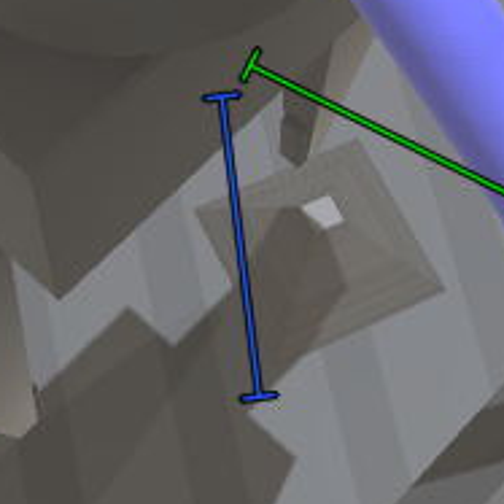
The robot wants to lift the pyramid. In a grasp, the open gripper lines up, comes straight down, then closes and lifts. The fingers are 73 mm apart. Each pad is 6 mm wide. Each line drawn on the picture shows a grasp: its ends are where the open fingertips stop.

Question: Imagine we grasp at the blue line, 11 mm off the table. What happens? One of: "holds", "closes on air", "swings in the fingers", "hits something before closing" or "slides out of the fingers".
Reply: closes on air
